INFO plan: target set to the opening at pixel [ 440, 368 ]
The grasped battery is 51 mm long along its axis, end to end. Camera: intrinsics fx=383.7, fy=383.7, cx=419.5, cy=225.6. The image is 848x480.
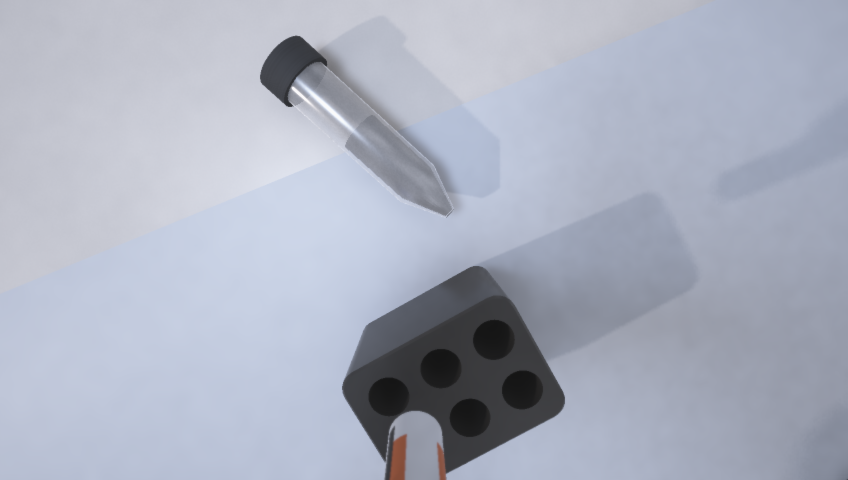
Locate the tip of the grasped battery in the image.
[415, 435]
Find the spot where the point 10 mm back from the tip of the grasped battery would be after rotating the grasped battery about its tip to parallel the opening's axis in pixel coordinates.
[415, 461]
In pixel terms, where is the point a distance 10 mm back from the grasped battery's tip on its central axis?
[415, 461]
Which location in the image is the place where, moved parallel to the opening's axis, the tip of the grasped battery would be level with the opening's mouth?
[416, 365]
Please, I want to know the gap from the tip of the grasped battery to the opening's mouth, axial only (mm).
40.1 mm
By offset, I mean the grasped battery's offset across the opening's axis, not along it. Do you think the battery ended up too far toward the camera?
Yes
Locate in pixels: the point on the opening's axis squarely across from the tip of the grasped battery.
[449, 439]
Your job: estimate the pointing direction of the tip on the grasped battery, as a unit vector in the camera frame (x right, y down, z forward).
[-0.01, -0.11, 0.99]
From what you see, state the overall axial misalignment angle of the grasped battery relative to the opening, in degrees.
0°
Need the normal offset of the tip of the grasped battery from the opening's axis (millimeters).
9.2 mm
